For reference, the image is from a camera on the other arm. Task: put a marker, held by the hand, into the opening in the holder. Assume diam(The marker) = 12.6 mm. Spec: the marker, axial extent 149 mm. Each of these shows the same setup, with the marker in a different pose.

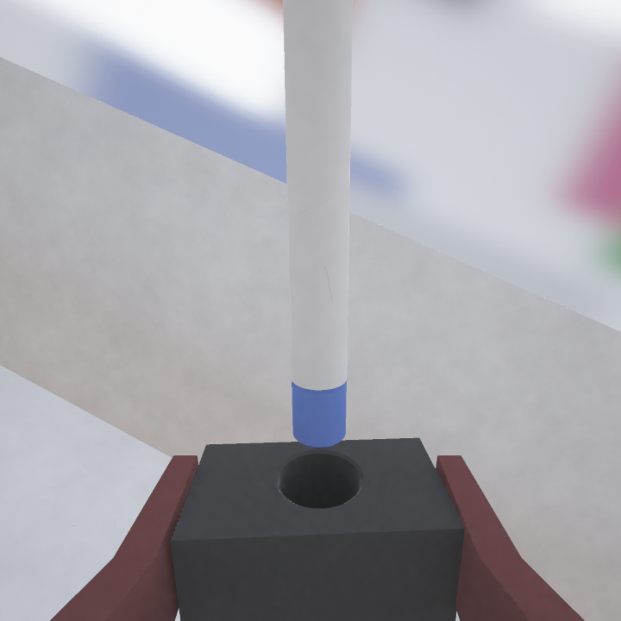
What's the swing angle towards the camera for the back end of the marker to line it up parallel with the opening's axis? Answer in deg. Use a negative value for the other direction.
0
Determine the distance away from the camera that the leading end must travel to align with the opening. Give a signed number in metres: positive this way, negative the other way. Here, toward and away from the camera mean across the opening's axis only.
0.0000
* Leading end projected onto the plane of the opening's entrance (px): [319, 476]
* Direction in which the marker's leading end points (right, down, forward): [0.00, 0.96, 0.27]
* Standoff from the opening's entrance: 0.0114 m

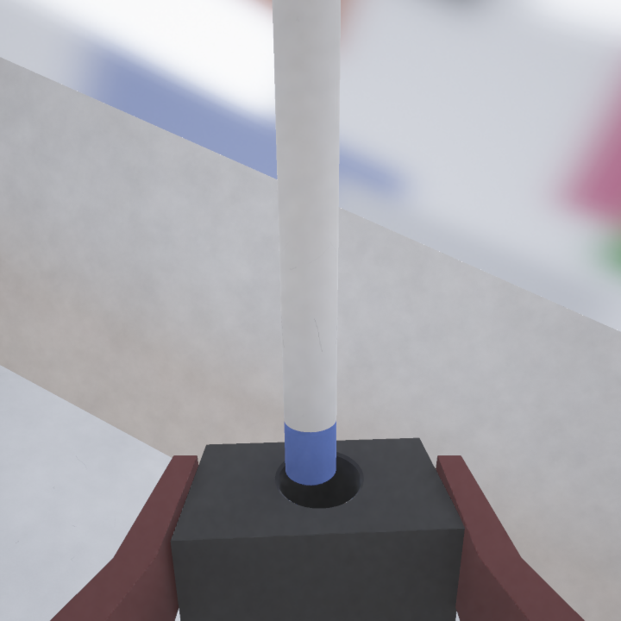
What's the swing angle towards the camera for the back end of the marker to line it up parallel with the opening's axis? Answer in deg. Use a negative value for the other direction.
0
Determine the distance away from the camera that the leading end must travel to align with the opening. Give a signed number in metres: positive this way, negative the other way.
-0.0016
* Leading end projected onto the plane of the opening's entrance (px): [310, 471]
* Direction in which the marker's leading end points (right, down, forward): [0.00, 0.96, 0.27]
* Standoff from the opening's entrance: 0.0002 m

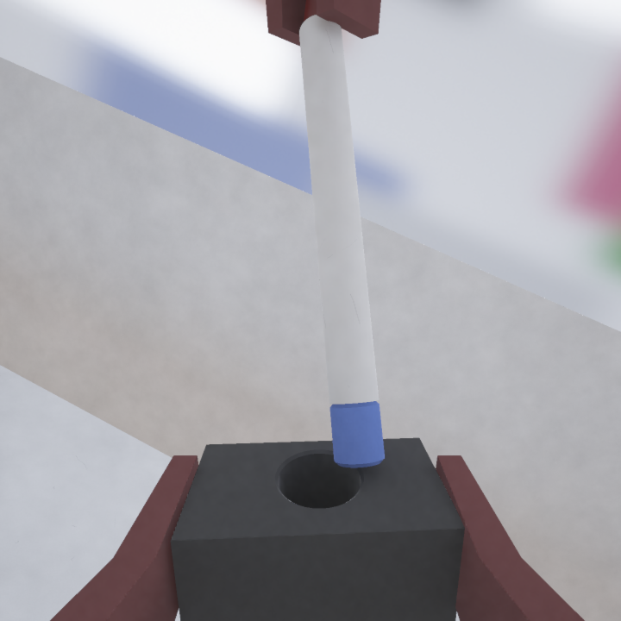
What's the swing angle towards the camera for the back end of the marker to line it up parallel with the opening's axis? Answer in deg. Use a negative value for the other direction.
25
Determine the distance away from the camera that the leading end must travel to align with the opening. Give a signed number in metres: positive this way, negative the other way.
-0.0024
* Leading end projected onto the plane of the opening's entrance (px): [359, 471]
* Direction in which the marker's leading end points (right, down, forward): [0.08, 0.98, -0.16]
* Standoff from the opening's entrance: 0.0024 m

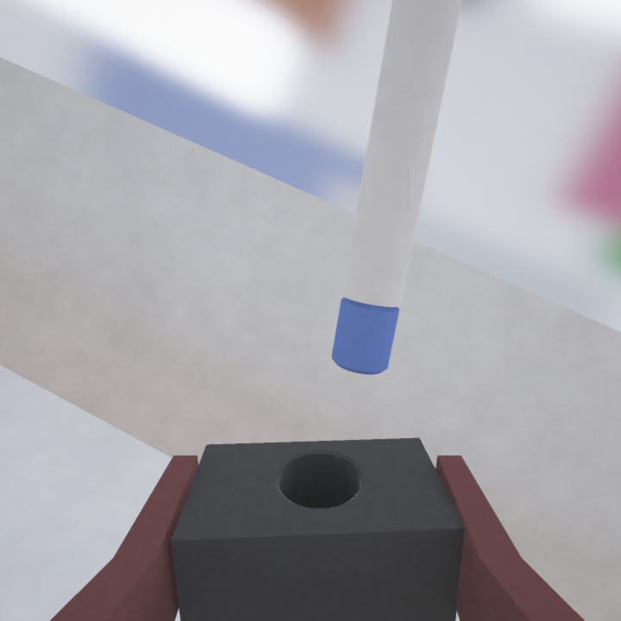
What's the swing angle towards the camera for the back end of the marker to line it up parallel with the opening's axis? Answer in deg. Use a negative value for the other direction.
4
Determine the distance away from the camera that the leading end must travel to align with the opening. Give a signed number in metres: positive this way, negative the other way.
0.0017
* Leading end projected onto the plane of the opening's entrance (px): [355, 481]
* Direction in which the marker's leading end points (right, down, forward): [-0.15, 0.97, 0.20]
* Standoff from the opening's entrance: 0.0302 m

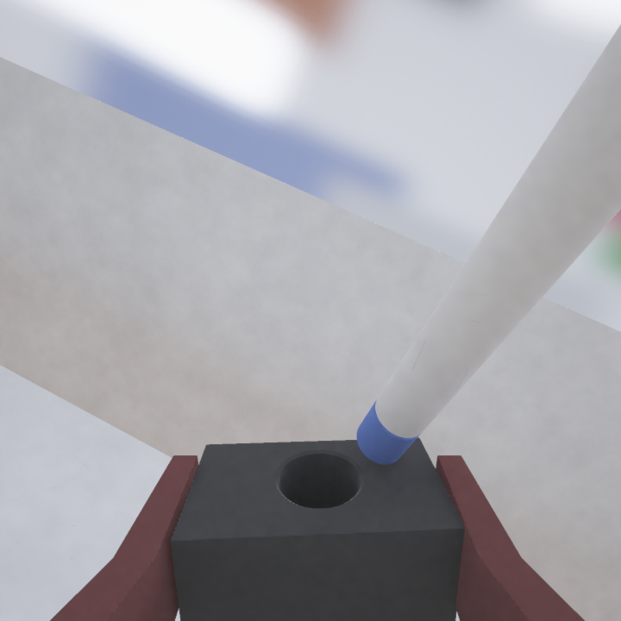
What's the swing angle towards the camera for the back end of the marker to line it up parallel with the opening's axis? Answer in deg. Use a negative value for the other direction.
-29
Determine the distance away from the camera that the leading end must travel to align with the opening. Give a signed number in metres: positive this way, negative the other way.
-0.0082
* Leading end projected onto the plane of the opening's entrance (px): [377, 458]
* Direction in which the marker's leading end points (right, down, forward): [-0.25, 0.68, 0.69]
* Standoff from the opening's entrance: 0.0049 m

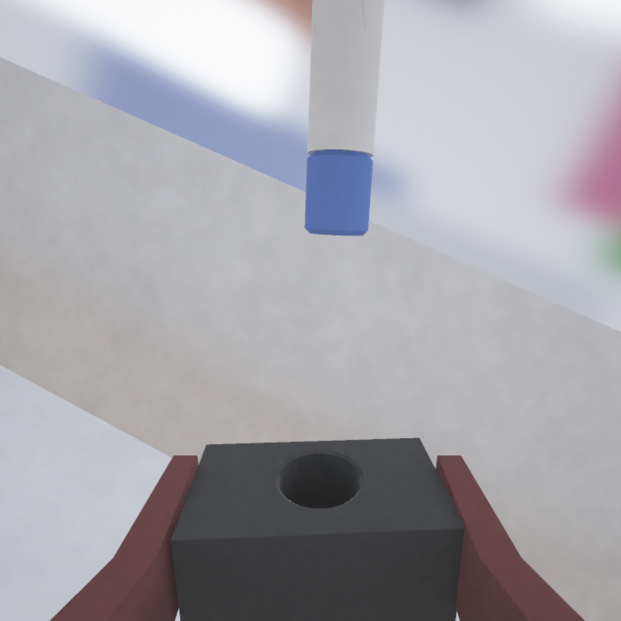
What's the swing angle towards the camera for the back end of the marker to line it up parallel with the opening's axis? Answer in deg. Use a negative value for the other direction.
2
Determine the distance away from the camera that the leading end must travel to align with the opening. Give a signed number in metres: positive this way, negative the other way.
0.0033
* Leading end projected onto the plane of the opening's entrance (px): [334, 485]
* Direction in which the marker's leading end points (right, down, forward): [-0.04, 0.97, 0.23]
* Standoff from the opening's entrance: 0.0589 m
